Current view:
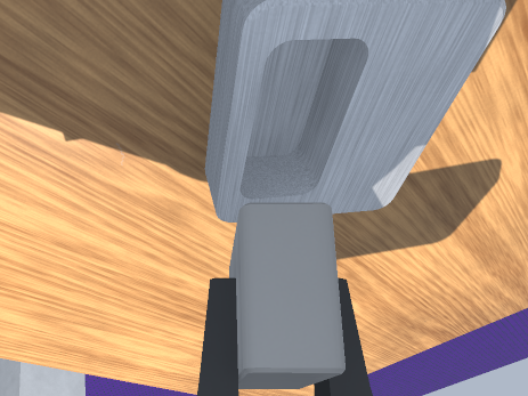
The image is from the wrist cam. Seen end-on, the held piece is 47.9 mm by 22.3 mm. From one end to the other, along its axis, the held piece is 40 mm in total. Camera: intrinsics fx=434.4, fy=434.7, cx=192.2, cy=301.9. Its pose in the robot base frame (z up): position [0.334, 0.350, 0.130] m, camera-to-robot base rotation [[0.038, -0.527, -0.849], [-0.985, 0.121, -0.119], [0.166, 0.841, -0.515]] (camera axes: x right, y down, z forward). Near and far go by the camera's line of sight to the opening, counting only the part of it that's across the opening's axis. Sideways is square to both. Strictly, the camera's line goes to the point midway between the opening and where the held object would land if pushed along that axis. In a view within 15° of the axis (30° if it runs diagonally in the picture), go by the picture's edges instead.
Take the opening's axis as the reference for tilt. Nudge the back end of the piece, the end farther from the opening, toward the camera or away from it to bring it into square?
Toward the camera
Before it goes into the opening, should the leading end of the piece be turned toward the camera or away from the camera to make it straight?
away
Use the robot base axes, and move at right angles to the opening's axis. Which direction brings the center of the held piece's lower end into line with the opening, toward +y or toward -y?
-y
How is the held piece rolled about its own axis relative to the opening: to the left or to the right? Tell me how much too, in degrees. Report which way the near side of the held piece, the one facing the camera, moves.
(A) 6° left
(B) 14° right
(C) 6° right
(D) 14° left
A
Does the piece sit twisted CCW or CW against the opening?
It sits twisted 6° CCW.
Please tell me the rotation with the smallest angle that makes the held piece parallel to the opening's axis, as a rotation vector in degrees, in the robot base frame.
[9, 16, 0]
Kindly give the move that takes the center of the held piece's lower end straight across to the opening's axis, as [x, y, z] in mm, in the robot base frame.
[13.4, -13.0, 0.0]
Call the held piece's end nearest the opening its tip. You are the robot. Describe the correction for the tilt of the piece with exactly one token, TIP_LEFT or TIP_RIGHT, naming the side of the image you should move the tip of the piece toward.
TIP_LEFT
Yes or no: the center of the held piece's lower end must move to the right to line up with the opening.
Yes
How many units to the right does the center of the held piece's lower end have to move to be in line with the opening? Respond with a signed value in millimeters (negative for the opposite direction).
17.7
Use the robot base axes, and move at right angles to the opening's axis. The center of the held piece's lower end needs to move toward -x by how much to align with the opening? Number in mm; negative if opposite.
-13.4
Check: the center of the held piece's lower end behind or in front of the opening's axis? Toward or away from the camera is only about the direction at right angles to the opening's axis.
Behind
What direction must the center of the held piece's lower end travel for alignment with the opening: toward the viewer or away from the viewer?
Toward
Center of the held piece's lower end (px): [271, 241]
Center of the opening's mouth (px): [295, 131]
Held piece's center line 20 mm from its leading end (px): [274, 308]
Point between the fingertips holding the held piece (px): [274, 284]
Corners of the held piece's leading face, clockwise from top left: [243, 202], [329, 202], [291, 268], [231, 268]
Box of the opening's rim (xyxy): [237, 37, 376, 200]
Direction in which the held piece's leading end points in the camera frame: [0.01, -0.96, 0.27]
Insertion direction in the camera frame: [-0.17, -0.84, 0.52]
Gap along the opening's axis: 30.1 mm
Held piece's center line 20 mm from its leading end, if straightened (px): [291, 299]
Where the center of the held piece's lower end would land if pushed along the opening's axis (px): [247, 170]
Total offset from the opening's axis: 18.7 mm
